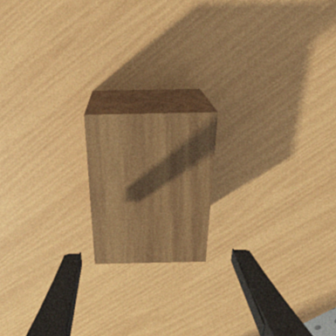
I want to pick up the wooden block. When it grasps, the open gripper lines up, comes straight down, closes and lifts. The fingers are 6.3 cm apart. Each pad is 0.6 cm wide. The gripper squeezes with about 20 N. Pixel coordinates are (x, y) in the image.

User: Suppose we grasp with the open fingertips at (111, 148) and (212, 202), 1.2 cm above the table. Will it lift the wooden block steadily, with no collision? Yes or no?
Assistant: No
